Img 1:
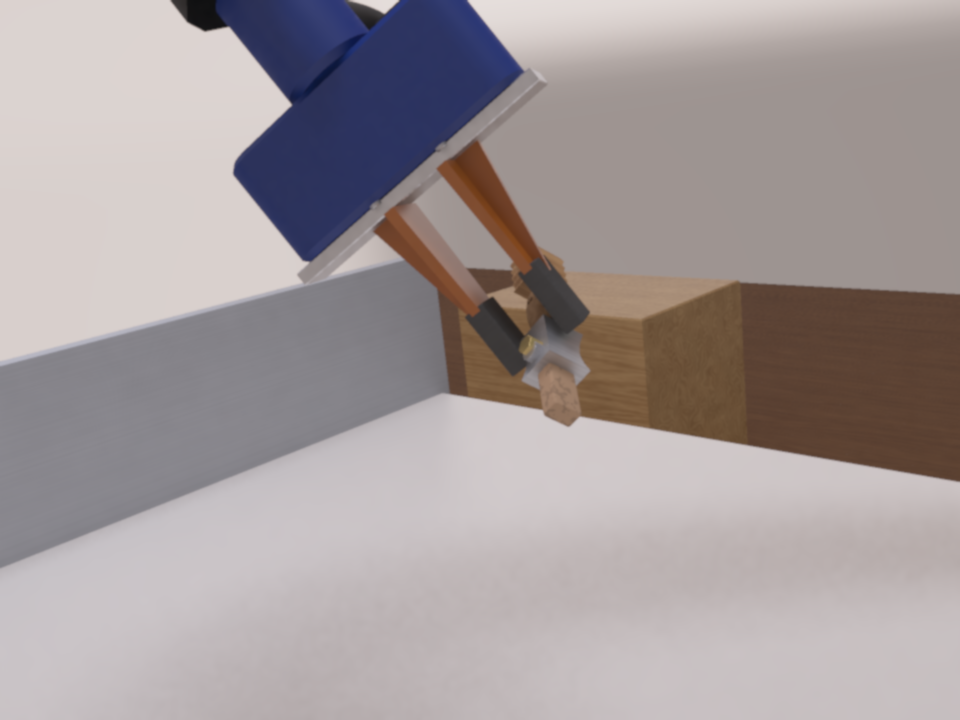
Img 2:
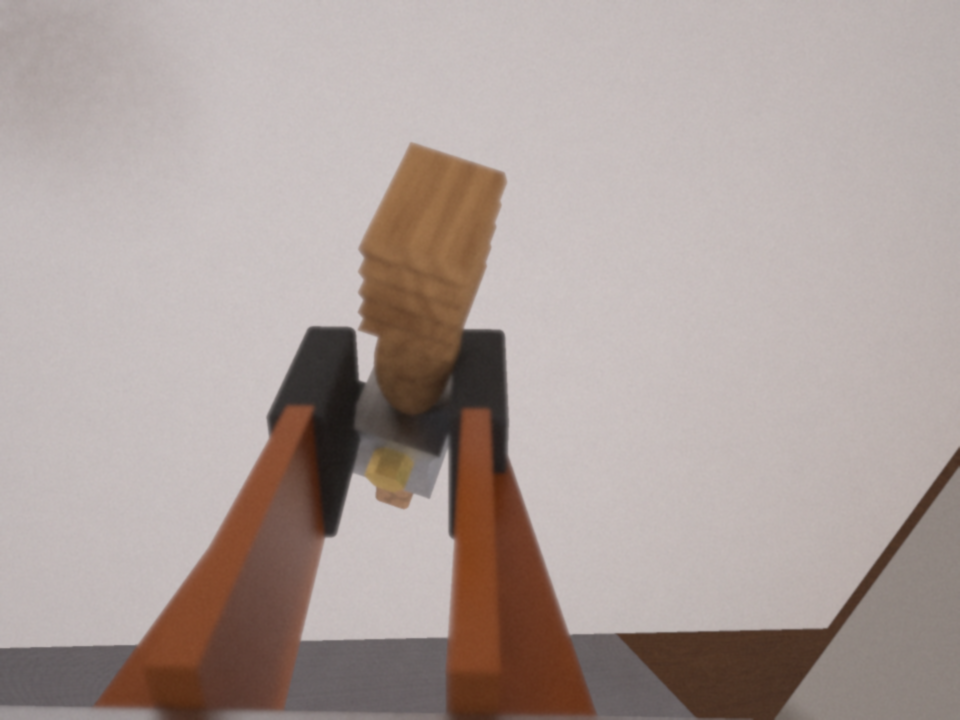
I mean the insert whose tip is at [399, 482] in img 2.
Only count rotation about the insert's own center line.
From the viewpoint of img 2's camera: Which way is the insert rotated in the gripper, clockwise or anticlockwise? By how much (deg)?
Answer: 16° clockwise

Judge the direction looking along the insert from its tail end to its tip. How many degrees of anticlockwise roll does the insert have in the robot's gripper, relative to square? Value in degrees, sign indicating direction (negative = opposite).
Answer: -16

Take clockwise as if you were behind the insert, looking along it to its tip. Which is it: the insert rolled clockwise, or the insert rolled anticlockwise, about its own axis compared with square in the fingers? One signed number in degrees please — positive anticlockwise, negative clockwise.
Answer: -16

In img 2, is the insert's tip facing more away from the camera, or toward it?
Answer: away

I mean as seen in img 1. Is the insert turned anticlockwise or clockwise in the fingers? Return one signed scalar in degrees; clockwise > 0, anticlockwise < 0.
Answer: -16
